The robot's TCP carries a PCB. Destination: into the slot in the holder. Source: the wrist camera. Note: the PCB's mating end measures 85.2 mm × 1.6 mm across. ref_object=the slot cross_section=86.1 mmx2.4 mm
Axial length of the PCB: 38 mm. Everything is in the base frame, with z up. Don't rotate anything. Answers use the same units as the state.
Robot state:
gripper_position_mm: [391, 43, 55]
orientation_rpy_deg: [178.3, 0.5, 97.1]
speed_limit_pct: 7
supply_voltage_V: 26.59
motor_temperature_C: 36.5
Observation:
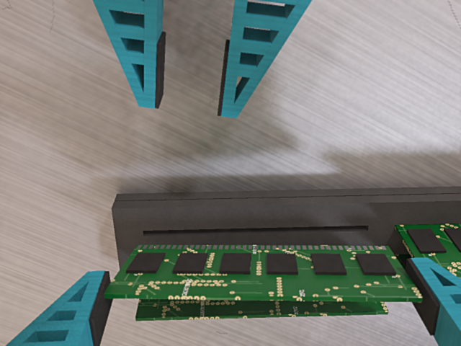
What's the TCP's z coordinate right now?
55 mm
